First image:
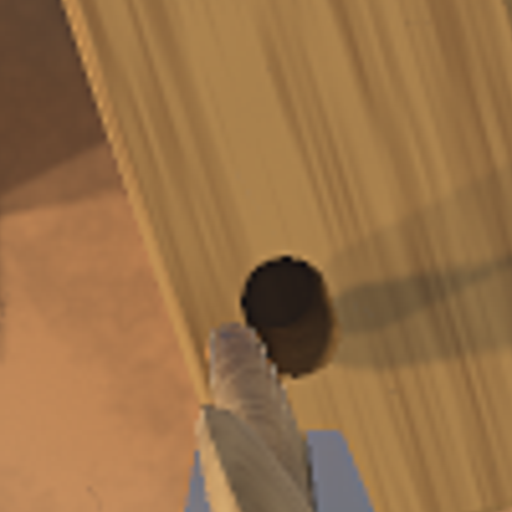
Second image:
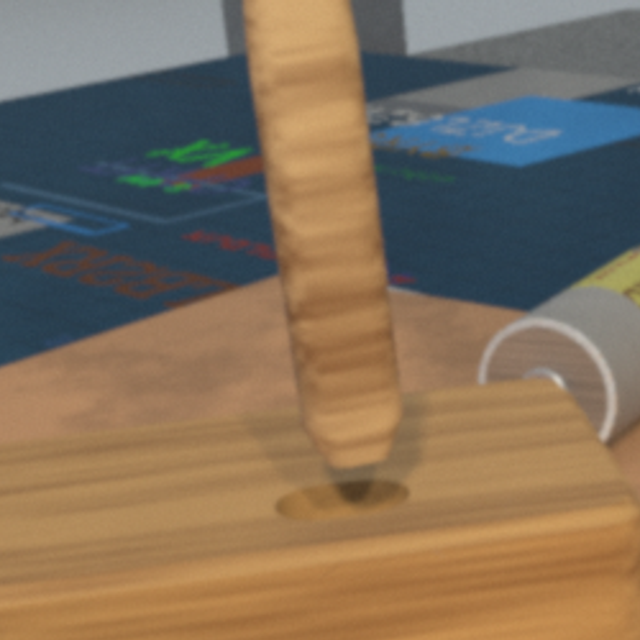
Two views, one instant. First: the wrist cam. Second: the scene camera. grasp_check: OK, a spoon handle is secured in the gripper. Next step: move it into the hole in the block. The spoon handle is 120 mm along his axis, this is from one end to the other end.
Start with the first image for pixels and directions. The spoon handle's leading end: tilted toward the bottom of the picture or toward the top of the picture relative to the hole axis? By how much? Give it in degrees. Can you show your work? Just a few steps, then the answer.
Leading end at (241, 361)
50 mm back along its center line: (266, 451)
If it were straight, that would be at (269, 464)
The difference has a component of 13.4 px toward the top of the picture
At about 11.36 px/mm, that's 13.4 / 11.36 = 1.2 mm
Its back end leans asin(1.2 / 50) = 1° that way, so its leading end points toward the bottom of the picture
So: 1° down
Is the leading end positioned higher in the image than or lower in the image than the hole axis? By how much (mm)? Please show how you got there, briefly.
Leading end at (241, 361), hole at (290, 317)
Gap along the axis ≈ 6.6 mm
Pushed straight in, it lands at (238, 350)
Its miss has a component of 33.0 px toward the bottom of the picture
Scale that way ≈ 8.82 px/mm
Offset = 33.0 / 8.82 = 3.7 mm
So: 3.7 mm lower
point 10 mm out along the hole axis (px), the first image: (297, 332)
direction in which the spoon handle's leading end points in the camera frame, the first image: [-0.03, -0.25, 0.97]
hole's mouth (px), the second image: (342, 499)
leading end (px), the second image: (358, 458)
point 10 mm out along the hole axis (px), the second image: (331, 406)
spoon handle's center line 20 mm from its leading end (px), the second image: (331, 258)
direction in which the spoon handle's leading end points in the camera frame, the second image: [0.10, 0.90, 0.41]
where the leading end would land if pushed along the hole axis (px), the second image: (365, 520)
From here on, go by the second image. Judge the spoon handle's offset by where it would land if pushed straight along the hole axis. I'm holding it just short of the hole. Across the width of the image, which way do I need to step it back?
To the left.
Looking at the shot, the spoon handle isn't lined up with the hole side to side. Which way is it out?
Right
